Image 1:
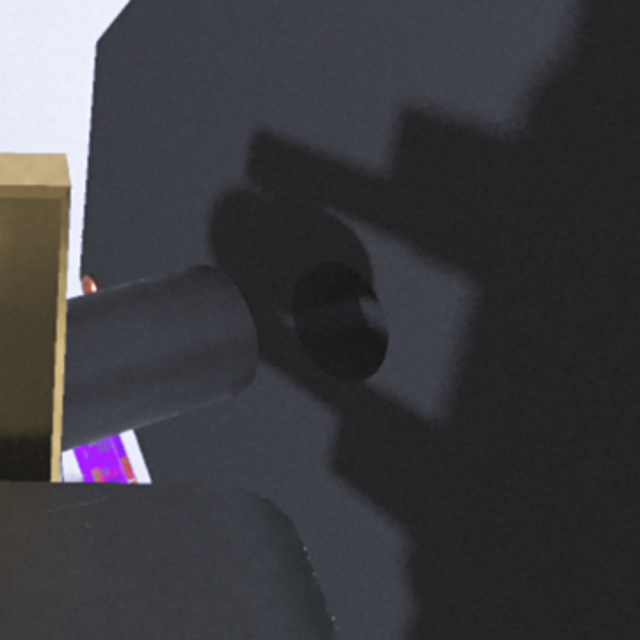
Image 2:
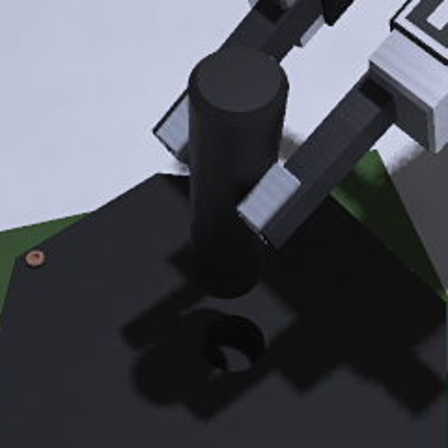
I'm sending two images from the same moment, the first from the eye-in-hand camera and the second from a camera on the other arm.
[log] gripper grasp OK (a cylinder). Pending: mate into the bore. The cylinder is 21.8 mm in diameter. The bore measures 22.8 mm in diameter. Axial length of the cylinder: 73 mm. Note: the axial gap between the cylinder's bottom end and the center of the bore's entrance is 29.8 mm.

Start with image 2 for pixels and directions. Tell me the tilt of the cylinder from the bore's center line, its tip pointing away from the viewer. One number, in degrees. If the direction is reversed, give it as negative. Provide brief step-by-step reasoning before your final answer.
If it were straight, the cylinder would be seen about 36° from end-on
It's seen about 33° from end-on
Its back end leans 36 - 33 = 3° toward the viewer, so its tip points away from the viewer
Final answer: 3

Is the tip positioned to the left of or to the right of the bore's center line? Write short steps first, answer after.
Tip at [226, 272], bore at [232, 342]
Gap along the axis ≈ 29.8 mm
Pushed straight in, it lands at [222, 323]
Its miss has a component of 11.4 px to the left
Scale that way ≈ 2.85 px/mm
Offset = 11.4 / 2.85 = 4.0 mm
Final answer: left

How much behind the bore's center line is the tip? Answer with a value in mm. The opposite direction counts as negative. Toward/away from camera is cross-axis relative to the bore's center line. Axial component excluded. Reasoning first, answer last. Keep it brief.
Image 2: tip at [226, 272], bore at [232, 342]
Image 1: tip at [224, 326], bore at [337, 322]
Let g be the gap along the axis, d the offset away from image 2's camera, and s the offset to the right in image 2
s ≈ -4.0 mm
In image 2 it looks 21.5 mm out along the axis: 0.51 g + 0.86 d + 0.01 s = 21.5
In image 1 it looks 16.7 mm out along the axis: 0.73 g - 0.69 d - 0.06 s = 16.7
Solving: g = 29.6 mm, d = 7.5 mm
Final answer: 7.5

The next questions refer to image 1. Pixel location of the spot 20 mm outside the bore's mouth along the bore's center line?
[253, 348]

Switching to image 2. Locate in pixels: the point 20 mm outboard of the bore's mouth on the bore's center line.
[235, 310]

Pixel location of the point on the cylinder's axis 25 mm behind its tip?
[229, 221]

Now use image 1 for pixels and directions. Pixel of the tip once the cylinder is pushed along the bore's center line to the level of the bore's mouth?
[355, 288]

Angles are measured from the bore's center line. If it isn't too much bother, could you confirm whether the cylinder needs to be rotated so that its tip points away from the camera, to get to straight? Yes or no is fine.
Yes
